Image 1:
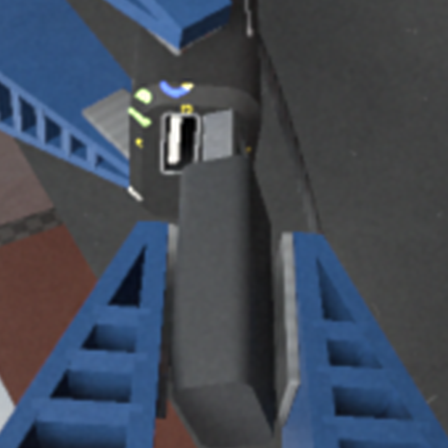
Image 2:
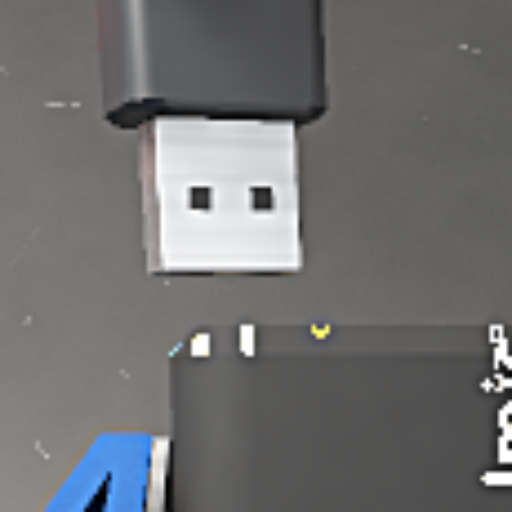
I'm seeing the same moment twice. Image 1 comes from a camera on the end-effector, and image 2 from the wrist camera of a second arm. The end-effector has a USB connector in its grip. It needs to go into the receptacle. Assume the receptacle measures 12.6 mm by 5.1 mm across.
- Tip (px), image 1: (228, 141)
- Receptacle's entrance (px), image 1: (179, 144)
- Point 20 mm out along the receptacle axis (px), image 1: (175, 242)
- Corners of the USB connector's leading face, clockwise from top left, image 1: (203, 114), (233, 108), (251, 166), (224, 171)
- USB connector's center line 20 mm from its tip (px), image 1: (227, 240)
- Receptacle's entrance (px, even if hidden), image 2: (306, 327)
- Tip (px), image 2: (225, 274)
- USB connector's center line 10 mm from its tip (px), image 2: (218, 147)
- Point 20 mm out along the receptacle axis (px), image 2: (303, 58)
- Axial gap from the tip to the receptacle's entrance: 4.6 mm
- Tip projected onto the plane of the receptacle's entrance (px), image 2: (226, 331)
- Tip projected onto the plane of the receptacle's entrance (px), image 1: (228, 120)
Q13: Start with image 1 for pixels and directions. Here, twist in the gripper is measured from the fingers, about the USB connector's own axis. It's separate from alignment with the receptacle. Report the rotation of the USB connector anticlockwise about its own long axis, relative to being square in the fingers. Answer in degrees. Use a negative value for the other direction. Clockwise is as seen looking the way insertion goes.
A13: 20
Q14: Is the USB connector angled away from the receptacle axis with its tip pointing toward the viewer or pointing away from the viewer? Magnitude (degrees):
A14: 2° away
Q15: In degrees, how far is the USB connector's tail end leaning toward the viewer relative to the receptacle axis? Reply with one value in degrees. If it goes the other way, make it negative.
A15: 2
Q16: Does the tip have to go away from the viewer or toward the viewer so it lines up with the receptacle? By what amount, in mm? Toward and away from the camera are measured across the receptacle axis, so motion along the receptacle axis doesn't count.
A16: 5.6 mm away
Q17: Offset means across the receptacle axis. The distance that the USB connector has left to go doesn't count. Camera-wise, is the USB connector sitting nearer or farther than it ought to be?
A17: nearer
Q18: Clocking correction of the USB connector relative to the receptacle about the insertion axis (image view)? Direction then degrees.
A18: CW 20 deg
